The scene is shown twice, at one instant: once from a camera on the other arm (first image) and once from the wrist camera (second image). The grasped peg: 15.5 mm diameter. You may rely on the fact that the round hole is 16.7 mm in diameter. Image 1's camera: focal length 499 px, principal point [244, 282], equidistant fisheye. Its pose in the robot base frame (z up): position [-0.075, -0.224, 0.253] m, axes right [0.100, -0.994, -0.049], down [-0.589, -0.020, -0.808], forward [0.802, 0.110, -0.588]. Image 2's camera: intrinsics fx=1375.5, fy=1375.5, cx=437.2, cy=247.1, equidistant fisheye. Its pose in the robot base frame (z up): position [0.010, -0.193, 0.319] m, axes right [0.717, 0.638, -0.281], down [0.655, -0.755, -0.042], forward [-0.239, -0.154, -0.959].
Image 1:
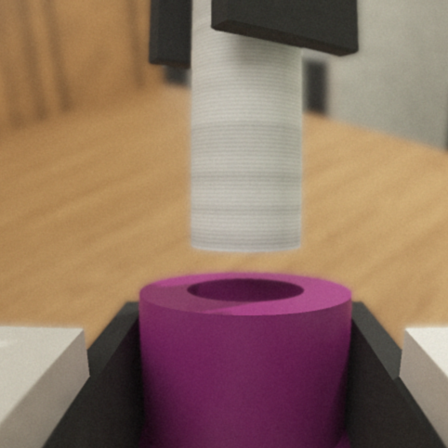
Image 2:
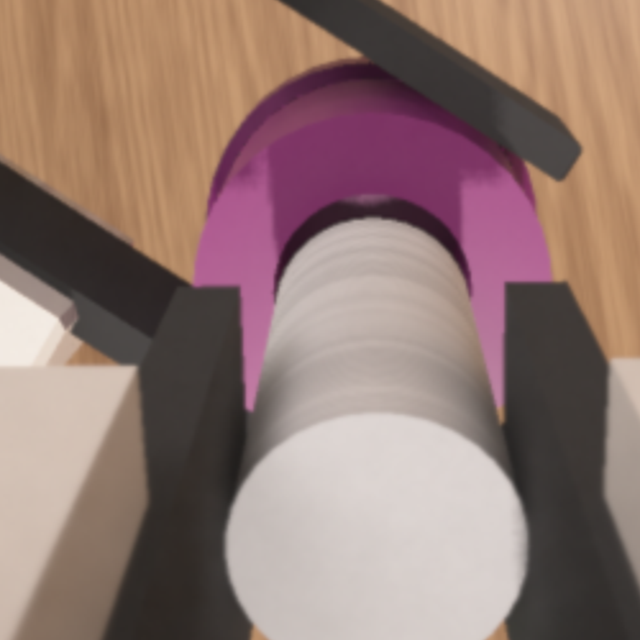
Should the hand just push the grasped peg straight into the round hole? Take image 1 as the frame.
Yes. It's lined up and straight, so push it straight in.
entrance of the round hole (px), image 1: [245, 288]
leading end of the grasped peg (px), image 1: [245, 245]
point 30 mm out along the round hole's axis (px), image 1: [246, 77]
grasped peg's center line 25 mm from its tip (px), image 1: [246, 69]
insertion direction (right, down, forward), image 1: [-0.01, 0.98, 0.19]
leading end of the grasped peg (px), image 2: [373, 313]
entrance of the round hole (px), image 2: [372, 291]
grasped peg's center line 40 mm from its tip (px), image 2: [377, 540]
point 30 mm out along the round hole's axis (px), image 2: [374, 425]
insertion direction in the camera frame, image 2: [-0.05, -0.25, 0.97]
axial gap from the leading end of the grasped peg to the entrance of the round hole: 0.62 cm
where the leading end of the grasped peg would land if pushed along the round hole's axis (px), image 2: [372, 291]
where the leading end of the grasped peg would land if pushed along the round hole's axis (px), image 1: [245, 288]
